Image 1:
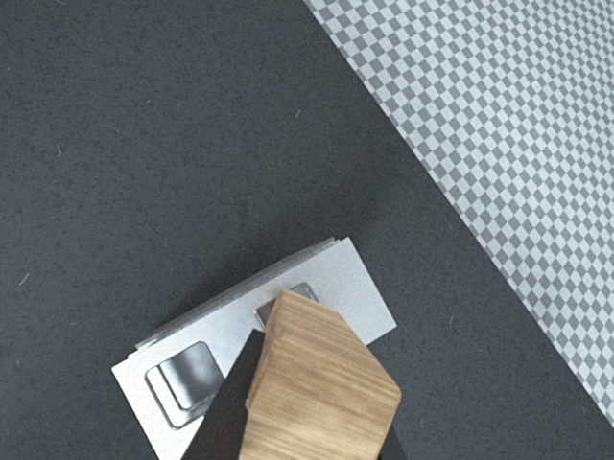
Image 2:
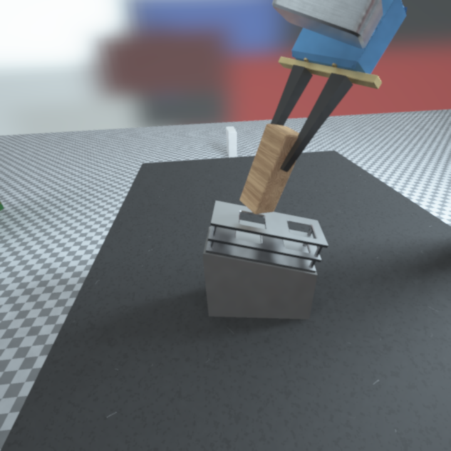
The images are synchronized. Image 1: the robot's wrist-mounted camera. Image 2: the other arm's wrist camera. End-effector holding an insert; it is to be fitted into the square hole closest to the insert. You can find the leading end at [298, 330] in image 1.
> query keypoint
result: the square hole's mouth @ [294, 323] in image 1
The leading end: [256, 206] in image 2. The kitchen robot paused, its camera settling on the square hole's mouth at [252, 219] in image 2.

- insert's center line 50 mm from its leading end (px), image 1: [304, 366]
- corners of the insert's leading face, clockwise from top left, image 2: [239, 200], [257, 199], [273, 212], [254, 214]
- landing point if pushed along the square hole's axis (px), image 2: [252, 219]
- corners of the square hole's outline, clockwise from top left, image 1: [253, 311], [306, 281], [334, 334], [282, 366]
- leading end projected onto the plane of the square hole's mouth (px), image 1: [294, 323]
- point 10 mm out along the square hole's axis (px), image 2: [254, 212]
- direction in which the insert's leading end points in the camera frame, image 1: [-0.06, 0.05, 1.00]
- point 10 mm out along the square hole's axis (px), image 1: [296, 326]
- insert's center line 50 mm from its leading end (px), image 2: [271, 167]
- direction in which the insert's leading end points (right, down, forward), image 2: [-0.28, 0.80, 0.53]
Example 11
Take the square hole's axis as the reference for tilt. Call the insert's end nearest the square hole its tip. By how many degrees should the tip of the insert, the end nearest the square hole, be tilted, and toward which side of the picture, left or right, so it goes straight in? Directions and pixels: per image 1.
5.0° to the left
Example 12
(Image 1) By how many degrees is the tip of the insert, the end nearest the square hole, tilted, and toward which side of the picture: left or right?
5.0° to the right
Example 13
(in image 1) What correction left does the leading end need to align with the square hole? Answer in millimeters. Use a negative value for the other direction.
+0.1
